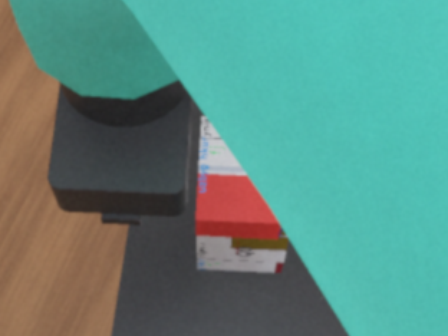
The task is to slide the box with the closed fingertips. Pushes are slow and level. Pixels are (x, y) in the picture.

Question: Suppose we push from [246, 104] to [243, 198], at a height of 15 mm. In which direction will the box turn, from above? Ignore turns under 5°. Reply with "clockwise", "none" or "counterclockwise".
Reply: none

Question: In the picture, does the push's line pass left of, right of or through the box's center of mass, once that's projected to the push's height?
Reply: Through it

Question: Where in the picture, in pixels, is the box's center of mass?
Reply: [243, 198]
